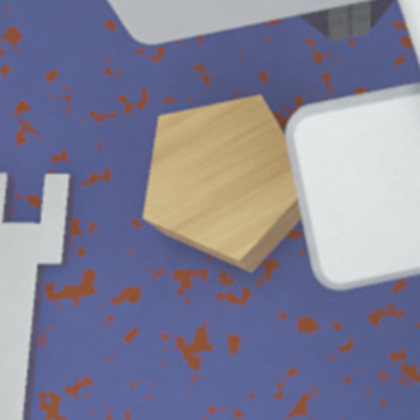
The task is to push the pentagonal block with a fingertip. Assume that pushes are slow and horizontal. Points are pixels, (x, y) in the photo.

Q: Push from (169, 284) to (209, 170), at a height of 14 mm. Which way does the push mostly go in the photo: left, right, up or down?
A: up

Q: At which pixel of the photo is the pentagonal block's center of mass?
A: (230, 184)

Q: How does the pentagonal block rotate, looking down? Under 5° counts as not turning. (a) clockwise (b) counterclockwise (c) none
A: a
